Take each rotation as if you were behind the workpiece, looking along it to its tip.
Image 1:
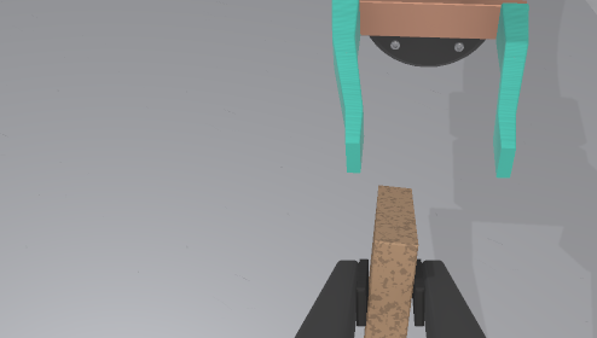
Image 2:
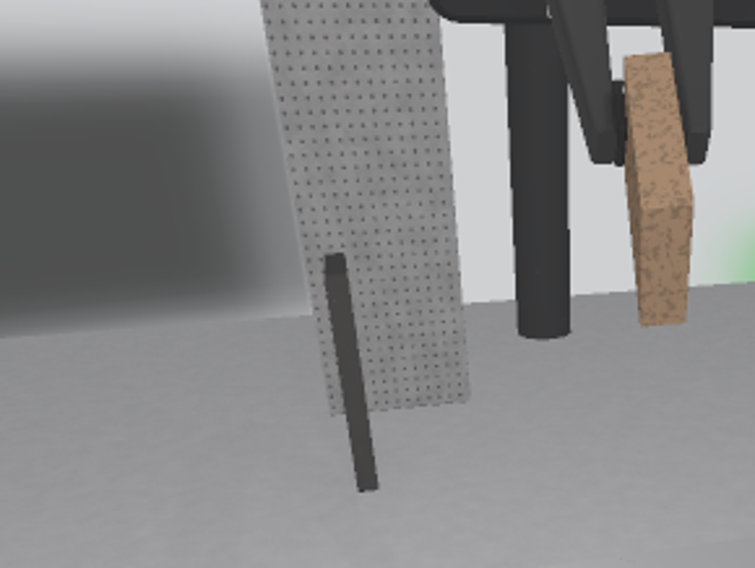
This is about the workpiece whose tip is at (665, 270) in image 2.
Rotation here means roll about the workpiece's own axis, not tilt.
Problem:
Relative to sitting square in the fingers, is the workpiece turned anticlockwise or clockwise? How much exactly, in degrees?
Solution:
Clockwise, 6.2 degrees
